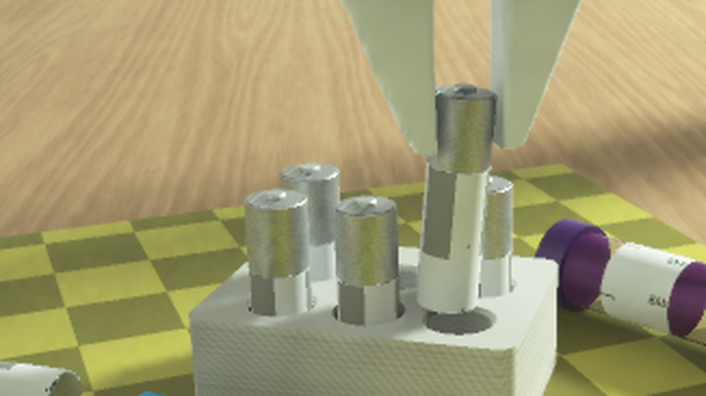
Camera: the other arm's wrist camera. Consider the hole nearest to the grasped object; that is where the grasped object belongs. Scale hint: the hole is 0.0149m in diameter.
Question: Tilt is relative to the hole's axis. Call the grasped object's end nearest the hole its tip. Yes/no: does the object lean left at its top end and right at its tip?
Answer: no
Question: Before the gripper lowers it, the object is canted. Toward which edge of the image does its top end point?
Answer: Right
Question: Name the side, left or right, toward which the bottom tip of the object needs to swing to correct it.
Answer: right
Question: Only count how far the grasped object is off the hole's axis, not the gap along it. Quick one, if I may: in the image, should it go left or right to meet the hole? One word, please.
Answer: right
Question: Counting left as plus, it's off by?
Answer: 3.0 mm
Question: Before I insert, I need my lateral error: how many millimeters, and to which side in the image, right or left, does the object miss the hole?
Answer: 3.0 mm, left
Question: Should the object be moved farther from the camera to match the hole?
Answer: No
